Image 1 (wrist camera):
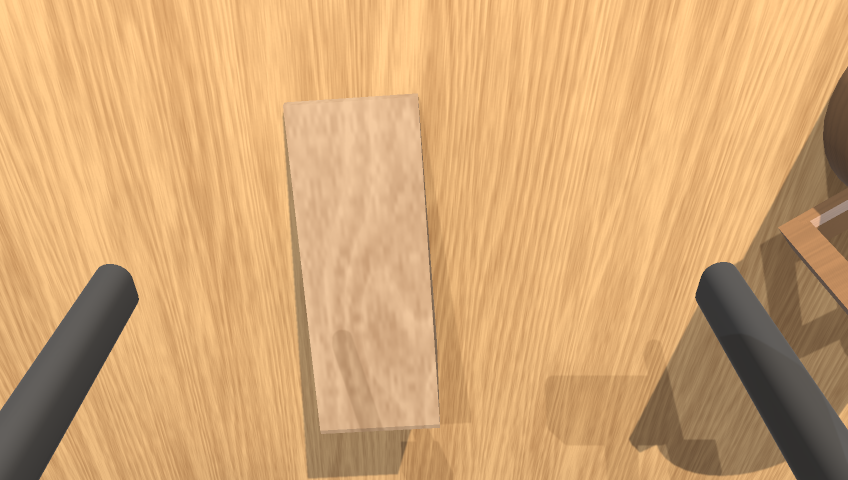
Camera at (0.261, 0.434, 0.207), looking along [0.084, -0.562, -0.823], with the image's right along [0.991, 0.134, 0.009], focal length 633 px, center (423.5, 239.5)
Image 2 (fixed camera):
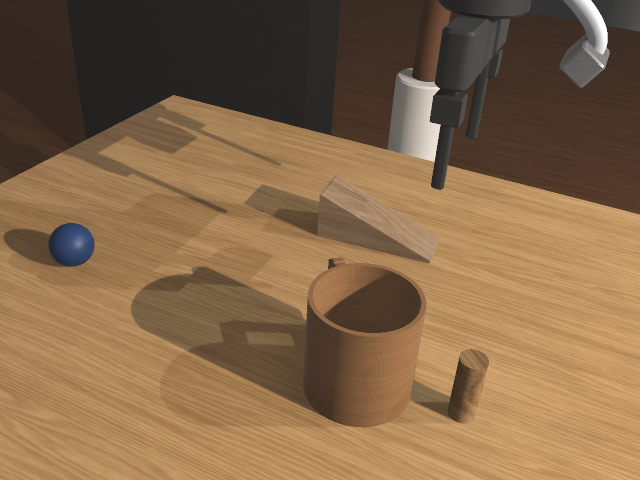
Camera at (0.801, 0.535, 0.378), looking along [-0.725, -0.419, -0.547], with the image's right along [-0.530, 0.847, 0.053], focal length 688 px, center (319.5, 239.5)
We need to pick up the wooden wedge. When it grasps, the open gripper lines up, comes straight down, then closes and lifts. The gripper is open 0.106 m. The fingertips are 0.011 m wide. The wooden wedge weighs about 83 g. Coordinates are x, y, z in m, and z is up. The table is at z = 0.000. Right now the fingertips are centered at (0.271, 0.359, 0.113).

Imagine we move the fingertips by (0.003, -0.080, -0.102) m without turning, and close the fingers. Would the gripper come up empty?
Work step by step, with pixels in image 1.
Open fingertips: (263, 279) and (532, 278)
Their height above the table: 0.010 m
Way in: clear.
The fingers overlap it by 0.023 m from their tips.
Width at the pads: 0.045 m
Once gripped, the pads press on it head-on.
Weight: about 83 g
Center of mass: (373, 296), 0.004 m horizontally from the middle of where it's gripped
The pads can hold that.
Answer: No.
